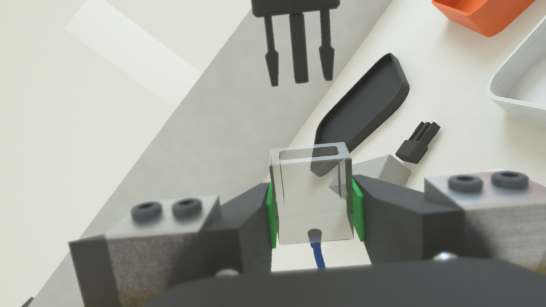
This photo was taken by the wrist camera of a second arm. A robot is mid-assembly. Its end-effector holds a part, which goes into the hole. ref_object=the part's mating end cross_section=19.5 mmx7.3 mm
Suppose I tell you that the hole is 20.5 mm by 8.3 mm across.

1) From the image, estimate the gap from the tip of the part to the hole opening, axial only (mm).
27
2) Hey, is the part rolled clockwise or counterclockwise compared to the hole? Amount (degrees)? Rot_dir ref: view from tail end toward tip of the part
0.4° counterclockwise
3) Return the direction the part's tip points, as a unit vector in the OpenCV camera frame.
[0.11, 0.92, 0.38]
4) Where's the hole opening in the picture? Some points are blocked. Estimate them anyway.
(308, 152)
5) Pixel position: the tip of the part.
(301, 81)
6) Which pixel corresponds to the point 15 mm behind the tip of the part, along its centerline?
(297, 27)
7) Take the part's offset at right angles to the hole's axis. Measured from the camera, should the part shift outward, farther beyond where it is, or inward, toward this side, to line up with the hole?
Outward
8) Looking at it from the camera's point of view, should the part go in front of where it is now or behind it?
behind
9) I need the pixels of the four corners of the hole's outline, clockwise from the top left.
(279, 151), (336, 145), (340, 154), (279, 160)
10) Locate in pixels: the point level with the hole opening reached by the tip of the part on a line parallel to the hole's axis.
(307, 162)
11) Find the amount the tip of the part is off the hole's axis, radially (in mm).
8
